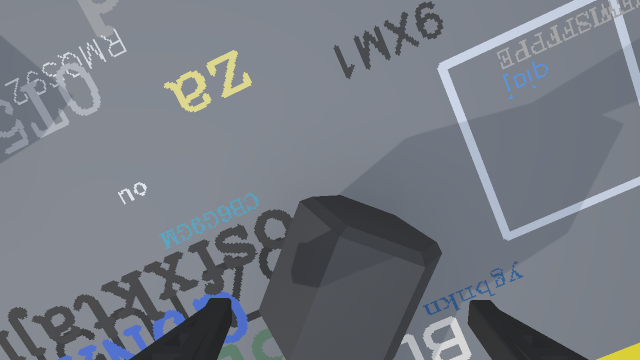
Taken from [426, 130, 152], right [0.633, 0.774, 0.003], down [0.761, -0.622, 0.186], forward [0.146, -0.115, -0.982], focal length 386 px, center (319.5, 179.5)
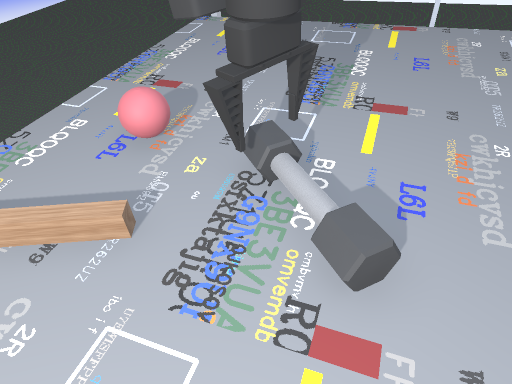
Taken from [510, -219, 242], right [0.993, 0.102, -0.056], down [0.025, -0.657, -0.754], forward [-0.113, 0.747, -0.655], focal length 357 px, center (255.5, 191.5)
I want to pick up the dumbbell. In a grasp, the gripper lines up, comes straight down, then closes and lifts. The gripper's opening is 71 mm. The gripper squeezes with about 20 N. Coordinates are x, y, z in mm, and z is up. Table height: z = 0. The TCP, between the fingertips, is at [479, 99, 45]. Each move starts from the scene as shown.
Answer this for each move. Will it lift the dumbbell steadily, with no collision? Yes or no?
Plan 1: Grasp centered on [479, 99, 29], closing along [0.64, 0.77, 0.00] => No
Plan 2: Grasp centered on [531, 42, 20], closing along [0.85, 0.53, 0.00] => Yes
